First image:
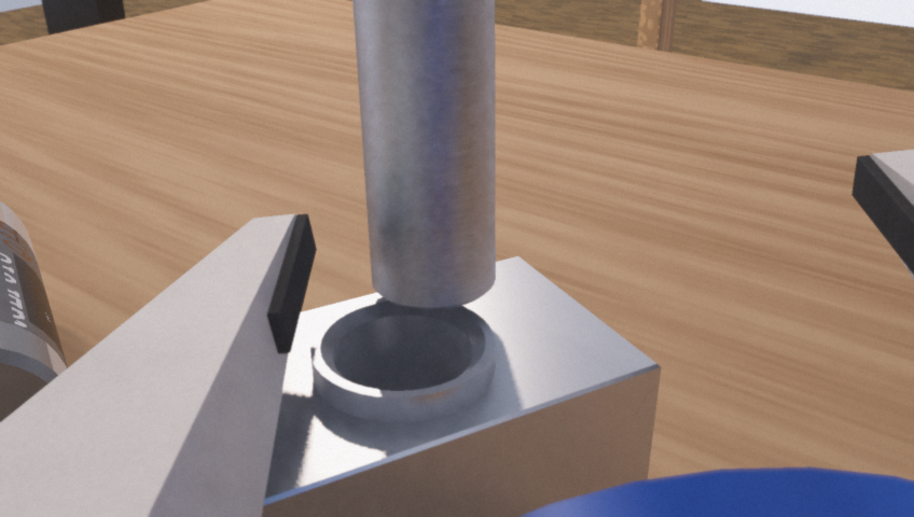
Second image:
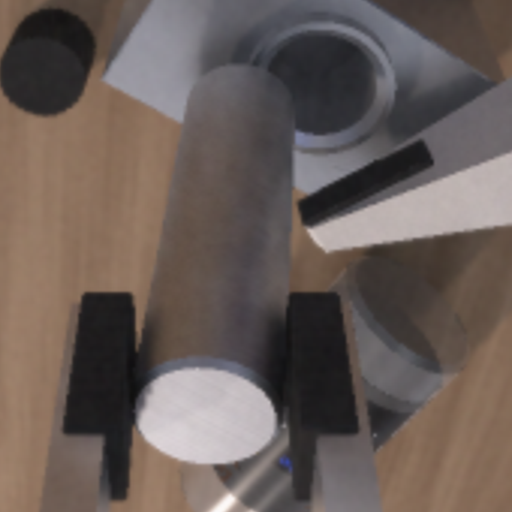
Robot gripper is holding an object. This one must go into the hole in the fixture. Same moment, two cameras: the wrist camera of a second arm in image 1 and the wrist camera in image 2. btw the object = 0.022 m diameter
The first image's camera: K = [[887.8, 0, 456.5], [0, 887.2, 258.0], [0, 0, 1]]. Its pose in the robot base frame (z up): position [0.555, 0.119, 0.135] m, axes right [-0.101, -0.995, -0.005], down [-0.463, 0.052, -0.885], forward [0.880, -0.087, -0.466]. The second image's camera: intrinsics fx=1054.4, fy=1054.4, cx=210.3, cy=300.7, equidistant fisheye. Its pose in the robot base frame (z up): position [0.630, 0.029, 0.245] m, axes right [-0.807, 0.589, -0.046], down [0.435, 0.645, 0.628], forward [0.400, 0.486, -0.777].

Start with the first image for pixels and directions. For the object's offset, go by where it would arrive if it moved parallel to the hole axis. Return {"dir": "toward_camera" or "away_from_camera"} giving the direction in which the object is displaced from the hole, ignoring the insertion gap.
{"dir": "away_from_camera"}
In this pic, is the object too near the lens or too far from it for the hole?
Too far
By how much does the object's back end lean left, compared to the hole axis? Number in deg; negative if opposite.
0.7
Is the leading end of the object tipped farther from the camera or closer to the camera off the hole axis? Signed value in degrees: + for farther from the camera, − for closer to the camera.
-2.9
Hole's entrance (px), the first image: x=403, y=341
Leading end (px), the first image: x=433, y=283
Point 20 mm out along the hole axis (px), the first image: x=398, y=232
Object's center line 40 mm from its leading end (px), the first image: x=426, y=60
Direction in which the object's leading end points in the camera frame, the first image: [0.02, 0.91, 0.42]
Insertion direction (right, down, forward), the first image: [0.01, 0.88, 0.47]
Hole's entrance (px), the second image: x=320, y=90
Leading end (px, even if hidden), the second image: x=240, y=109
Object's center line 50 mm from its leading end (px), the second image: x=222, y=265
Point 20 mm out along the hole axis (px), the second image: x=325, y=140
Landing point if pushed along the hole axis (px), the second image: x=241, y=104
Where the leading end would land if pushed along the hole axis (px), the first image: x=434, y=293
